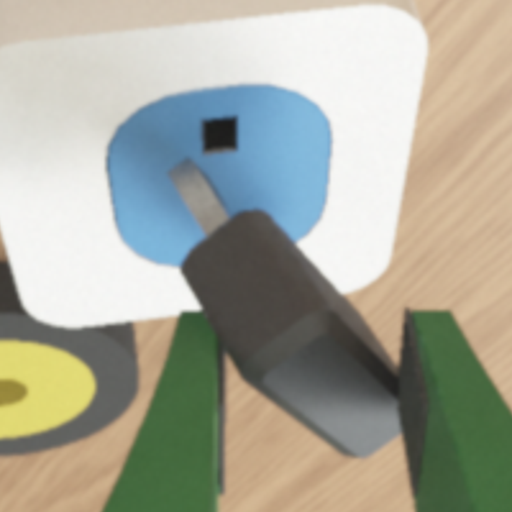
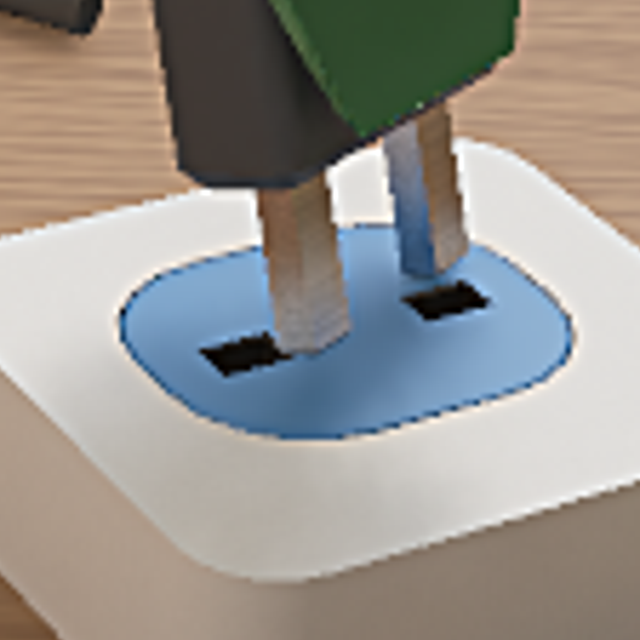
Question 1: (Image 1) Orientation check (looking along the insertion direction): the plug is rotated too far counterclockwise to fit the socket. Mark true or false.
True
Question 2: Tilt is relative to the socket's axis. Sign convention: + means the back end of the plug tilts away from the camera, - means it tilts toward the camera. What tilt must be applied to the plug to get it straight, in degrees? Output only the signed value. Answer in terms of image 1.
+2
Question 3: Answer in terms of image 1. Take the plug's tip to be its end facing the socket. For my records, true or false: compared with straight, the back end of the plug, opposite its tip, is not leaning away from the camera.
True
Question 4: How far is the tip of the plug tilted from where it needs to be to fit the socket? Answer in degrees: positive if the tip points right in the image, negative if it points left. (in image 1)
-18°
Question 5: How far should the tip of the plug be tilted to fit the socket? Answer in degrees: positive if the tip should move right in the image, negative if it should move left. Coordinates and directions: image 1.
+18°
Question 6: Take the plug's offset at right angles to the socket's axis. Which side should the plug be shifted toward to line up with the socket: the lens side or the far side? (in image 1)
the lens side
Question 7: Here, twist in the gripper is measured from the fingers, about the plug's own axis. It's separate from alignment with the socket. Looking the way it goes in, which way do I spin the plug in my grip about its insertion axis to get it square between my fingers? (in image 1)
Clockwise
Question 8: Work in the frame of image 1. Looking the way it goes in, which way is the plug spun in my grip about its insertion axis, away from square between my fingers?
Counterclockwise
